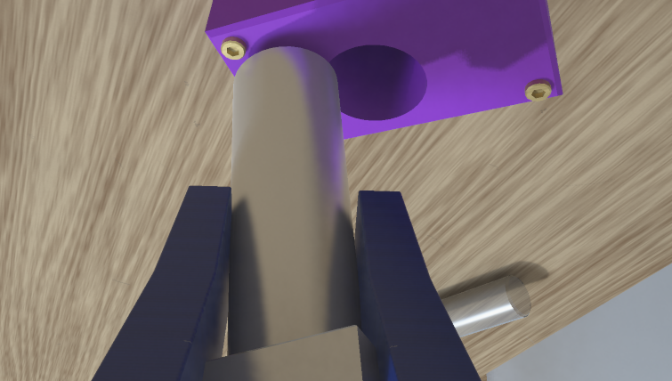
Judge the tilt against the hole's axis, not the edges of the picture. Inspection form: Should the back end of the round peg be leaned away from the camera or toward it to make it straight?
The back end should be leaned 2° away from the camera.

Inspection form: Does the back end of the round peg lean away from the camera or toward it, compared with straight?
The back end leans 2° toward the camera.

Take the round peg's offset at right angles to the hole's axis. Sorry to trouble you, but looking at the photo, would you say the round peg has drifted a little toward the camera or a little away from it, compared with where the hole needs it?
toward

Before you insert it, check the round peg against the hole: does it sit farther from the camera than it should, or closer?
Closer

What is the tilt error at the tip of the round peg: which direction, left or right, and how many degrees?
Left, 8°

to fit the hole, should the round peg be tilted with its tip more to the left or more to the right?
right

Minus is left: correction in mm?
22.3 mm

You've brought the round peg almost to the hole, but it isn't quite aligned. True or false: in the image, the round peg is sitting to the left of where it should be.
True
